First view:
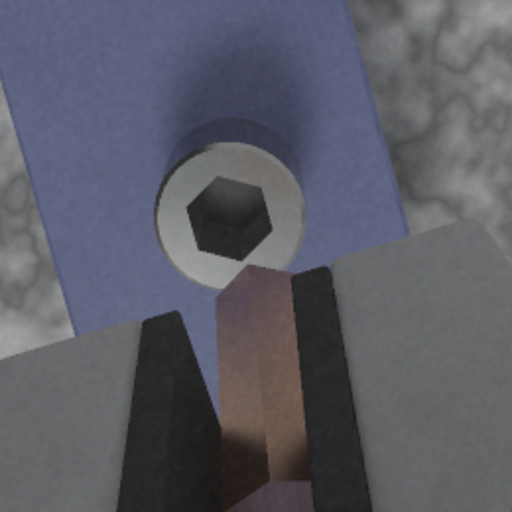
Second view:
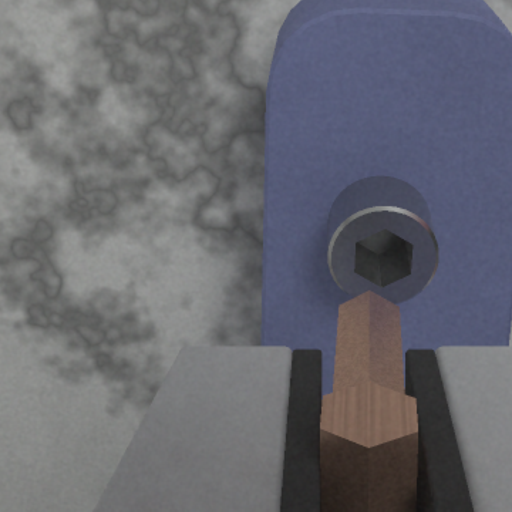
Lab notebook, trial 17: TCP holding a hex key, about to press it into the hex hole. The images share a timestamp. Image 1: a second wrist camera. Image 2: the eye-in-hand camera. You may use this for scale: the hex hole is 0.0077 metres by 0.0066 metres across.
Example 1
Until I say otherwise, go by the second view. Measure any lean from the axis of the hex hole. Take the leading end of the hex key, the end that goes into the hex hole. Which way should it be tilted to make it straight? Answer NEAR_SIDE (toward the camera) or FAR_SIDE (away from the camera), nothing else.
NEAR_SIDE
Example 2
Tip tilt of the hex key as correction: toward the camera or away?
As correction, the tip should be tilted 3° toward the camera.
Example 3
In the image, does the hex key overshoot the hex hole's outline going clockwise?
No.
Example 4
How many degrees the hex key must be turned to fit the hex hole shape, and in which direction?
2° clockwise
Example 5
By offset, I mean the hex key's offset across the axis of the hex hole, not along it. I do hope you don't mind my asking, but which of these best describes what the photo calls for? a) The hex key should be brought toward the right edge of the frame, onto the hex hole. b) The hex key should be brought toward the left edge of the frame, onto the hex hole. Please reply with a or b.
a
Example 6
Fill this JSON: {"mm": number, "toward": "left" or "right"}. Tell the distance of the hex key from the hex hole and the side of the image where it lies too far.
{"mm": 2, "toward": "left"}
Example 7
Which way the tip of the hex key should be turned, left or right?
It should be turned to the left.
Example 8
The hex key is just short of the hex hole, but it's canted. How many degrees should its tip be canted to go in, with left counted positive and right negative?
+2°
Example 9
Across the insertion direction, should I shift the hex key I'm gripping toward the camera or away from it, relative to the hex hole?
I should shift it away from the camera.
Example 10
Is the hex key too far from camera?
No
